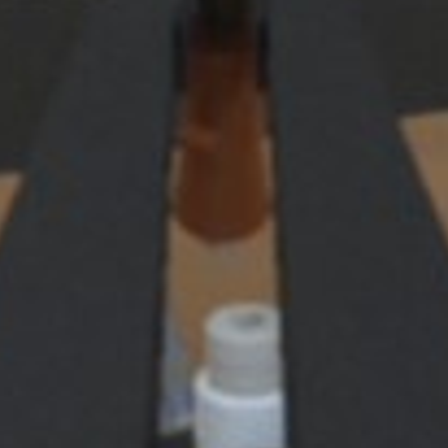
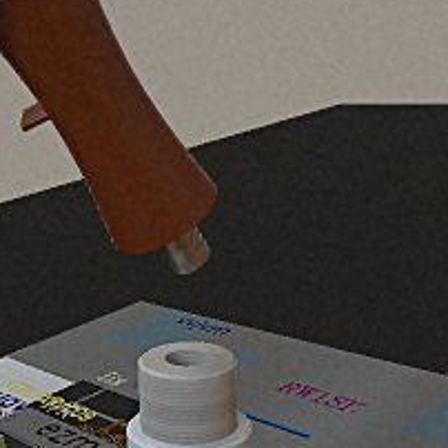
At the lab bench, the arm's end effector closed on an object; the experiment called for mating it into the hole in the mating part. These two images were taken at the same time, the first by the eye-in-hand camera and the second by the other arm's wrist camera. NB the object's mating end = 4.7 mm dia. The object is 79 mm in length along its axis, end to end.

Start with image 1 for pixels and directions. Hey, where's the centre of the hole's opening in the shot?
x=247, y=319

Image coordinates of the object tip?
x=221, y=238

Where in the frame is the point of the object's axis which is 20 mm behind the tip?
x=221, y=127

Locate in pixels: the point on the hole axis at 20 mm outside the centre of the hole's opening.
x=243, y=166

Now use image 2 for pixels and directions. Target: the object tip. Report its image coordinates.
x=192, y=260

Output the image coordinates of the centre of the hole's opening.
x=187, y=357

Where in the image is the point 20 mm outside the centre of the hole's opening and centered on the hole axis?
x=182, y=176

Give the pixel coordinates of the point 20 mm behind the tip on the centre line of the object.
x=104, y=115

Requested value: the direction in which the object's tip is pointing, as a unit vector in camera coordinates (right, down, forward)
[0.47, 0.80, 0.38]

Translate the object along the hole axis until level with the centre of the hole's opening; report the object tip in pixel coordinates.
x=194, y=345

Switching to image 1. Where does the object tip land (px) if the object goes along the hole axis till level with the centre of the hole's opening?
x=223, y=312

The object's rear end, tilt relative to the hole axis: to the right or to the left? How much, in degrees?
1 degree right

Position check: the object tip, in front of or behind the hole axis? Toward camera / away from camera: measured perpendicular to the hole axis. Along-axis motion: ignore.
behind

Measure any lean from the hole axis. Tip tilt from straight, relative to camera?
31° away from the camera.
